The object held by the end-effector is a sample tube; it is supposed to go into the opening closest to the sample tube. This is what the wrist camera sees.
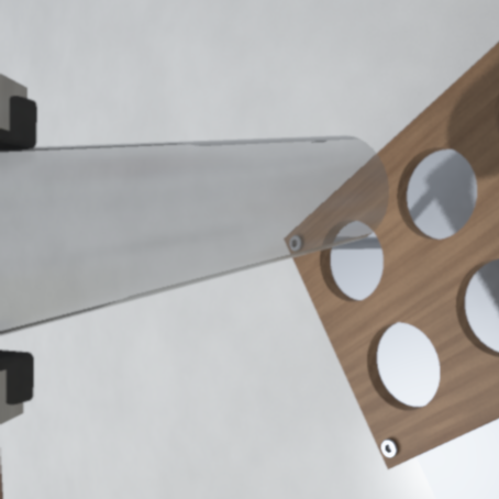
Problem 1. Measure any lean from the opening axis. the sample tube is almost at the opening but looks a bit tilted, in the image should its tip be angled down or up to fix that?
its tip should be angled down.
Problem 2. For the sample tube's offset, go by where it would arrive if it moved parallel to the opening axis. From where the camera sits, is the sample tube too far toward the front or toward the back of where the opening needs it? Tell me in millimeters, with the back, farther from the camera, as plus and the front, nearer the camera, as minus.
+3.3 mm
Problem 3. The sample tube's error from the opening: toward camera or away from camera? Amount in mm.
Away from camera, 3.3 mm.
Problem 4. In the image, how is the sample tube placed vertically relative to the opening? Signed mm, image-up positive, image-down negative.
-1.4 mm
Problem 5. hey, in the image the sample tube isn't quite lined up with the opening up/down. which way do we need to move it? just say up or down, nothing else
up
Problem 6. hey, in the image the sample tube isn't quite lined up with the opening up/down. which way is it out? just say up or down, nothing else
down
